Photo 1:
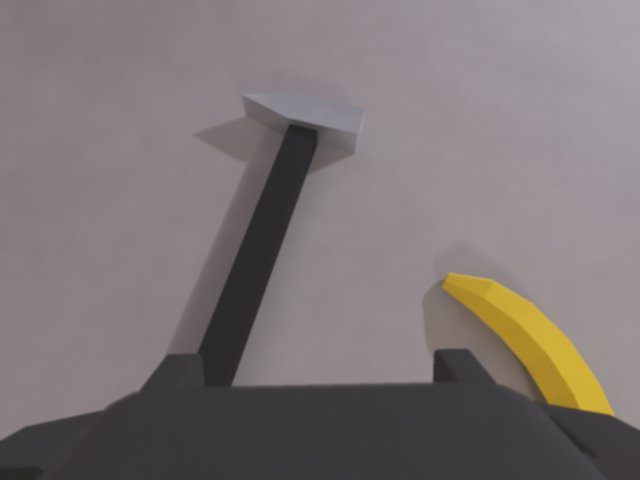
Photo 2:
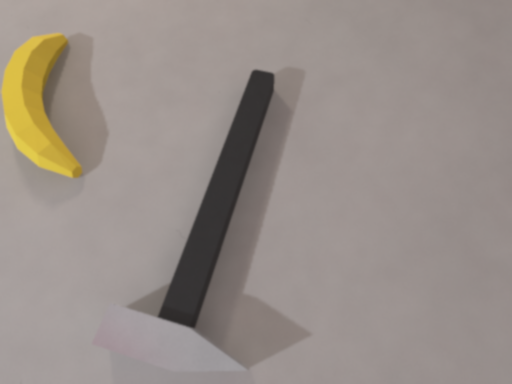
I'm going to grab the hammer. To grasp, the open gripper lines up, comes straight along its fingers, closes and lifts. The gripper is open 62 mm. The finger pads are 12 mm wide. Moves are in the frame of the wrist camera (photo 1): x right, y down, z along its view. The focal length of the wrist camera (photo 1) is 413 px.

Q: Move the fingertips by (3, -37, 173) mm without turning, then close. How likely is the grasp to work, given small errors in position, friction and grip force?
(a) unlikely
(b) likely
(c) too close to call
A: a

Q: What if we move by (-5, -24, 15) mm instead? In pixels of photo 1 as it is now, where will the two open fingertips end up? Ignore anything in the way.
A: (200, 283) and (402, 279)

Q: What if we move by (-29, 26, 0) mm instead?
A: (98, 474) and (326, 469)

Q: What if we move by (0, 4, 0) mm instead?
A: (204, 394) and (432, 389)

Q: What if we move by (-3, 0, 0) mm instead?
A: (194, 377) and (422, 373)

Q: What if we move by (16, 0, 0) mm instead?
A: (264, 377) and (492, 372)

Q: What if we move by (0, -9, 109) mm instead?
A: (261, 294) and (377, 291)

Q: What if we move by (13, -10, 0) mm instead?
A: (253, 341) and (481, 337)
